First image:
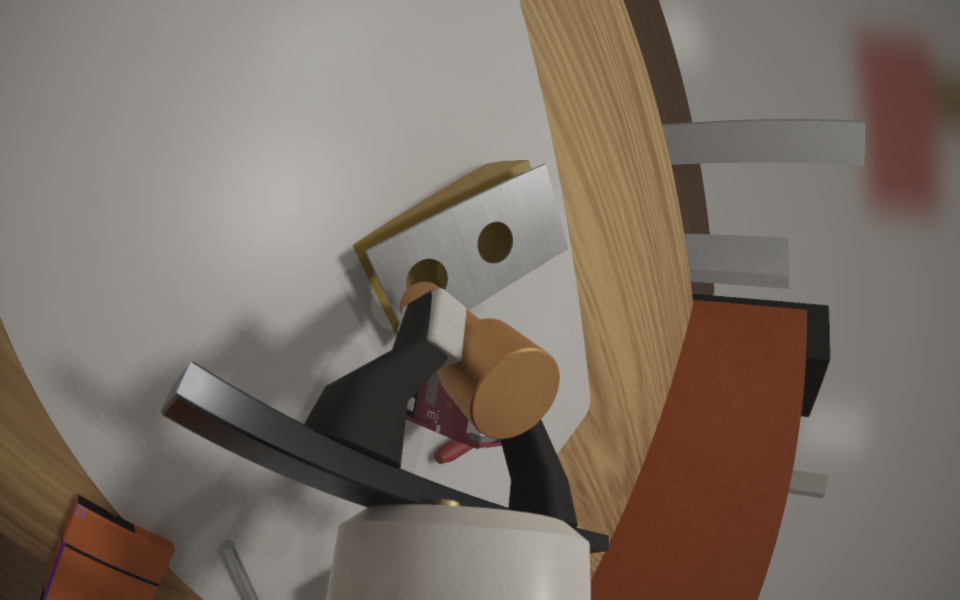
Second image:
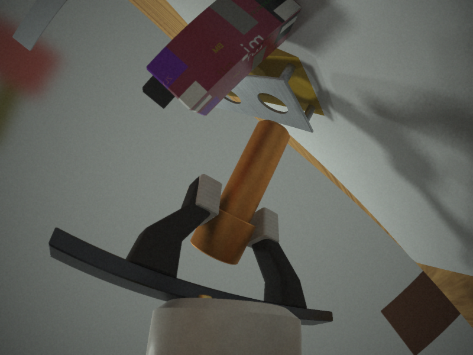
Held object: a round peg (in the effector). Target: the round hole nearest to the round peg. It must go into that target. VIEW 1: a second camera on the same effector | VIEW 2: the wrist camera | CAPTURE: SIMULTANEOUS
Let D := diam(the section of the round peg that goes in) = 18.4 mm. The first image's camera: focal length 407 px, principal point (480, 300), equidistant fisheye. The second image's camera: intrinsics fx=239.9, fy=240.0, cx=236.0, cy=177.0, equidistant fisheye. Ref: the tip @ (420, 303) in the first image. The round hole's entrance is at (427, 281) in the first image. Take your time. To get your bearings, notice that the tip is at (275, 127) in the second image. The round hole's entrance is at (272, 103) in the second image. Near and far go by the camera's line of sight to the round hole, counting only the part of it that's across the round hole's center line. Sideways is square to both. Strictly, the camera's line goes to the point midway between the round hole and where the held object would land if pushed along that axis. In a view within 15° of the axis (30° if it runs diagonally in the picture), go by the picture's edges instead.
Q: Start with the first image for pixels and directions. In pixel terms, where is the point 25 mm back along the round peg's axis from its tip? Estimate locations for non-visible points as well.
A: (446, 327)
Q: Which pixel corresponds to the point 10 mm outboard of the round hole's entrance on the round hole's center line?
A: (437, 286)
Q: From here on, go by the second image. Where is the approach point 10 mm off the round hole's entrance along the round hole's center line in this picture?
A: (264, 118)
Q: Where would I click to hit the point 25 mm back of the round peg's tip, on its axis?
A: (254, 170)
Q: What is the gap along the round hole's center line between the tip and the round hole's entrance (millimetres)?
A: 14
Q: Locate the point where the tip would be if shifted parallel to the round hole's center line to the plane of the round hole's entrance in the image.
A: (287, 106)
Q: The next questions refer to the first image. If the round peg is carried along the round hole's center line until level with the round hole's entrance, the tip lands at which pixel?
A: (407, 294)
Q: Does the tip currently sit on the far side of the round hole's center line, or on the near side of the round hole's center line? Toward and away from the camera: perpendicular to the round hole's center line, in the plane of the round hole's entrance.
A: Near side
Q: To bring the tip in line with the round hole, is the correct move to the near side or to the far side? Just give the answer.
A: Far side
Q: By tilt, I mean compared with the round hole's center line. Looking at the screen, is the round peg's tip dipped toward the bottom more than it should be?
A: No
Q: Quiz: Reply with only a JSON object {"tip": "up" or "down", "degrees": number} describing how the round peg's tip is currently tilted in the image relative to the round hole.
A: {"tip": "up", "degrees": 4}
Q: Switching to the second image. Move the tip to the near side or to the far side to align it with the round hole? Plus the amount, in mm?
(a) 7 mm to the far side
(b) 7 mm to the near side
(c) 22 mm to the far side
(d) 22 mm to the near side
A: a
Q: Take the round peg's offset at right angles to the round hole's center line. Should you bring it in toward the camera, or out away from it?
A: Out away from it
